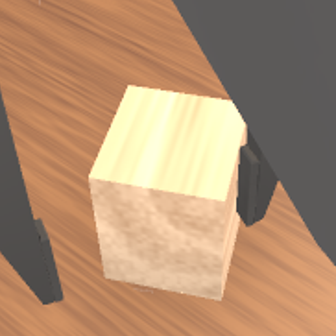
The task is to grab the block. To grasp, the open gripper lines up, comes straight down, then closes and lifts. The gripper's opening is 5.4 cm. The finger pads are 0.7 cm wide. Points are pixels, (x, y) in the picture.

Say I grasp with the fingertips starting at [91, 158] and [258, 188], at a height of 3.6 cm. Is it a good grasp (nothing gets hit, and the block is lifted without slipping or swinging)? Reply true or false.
true
